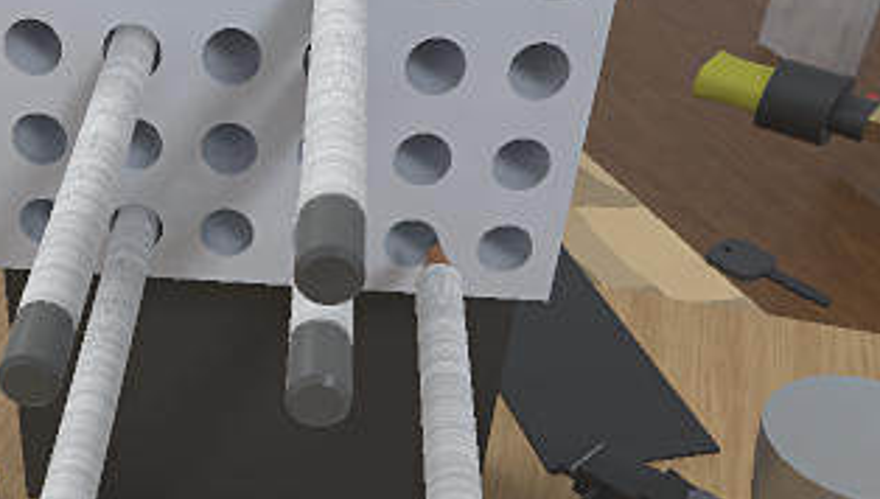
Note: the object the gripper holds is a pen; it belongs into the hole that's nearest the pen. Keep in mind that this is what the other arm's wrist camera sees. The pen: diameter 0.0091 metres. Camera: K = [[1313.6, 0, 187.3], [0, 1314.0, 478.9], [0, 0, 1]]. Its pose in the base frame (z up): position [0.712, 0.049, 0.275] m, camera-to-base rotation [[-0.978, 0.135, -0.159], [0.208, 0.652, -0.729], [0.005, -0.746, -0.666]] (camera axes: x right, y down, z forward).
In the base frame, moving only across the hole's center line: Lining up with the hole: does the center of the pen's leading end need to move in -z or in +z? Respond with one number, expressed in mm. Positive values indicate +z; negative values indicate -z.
-4.2
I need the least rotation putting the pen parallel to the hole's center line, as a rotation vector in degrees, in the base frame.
[0, 0, 0]
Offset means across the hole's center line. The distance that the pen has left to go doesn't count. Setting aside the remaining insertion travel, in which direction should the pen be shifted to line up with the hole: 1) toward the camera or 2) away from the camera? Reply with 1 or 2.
2
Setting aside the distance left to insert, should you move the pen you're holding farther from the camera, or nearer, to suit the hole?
Farther
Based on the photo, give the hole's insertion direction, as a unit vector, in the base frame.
[-0.31, -0.95, 0.00]
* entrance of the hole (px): [411, 243]
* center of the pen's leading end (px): [434, 239]
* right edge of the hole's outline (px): [439, 241]
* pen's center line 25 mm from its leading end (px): [439, 305]
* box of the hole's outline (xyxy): [383, 219, 439, 267]
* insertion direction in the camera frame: [0.10, -0.66, 0.74]
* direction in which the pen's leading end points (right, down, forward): [0.10, -0.66, 0.74]
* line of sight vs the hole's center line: 31°
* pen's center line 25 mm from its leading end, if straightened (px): [439, 305]
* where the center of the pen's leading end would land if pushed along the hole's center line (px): [434, 227]
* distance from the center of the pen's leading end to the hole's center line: 6.1 mm
